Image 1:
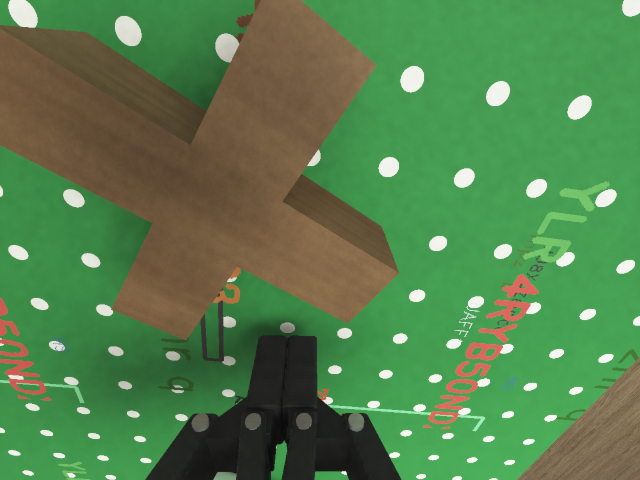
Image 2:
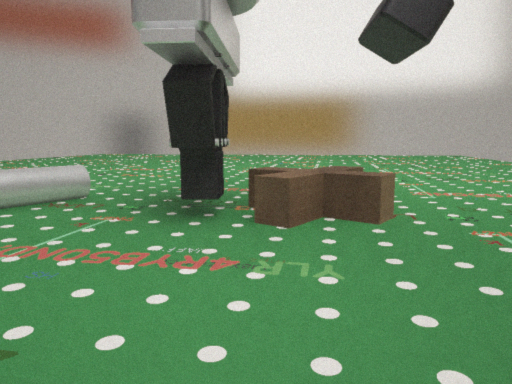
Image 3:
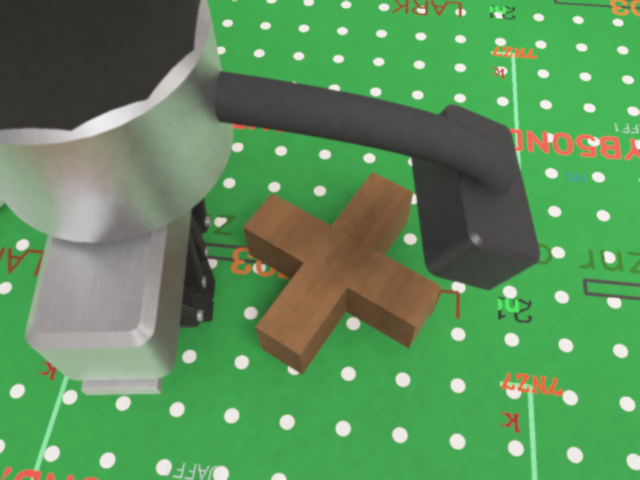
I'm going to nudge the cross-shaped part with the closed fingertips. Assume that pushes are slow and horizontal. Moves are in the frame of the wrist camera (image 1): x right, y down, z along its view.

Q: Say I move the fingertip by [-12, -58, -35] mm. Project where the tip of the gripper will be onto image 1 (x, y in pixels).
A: [234, 199]

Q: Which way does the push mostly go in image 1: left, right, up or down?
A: up

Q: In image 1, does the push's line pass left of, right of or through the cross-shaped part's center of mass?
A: Through it

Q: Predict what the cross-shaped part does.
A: It slides along with almost no turn.

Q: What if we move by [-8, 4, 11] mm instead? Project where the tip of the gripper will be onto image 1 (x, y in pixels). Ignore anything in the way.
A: [273, 354]
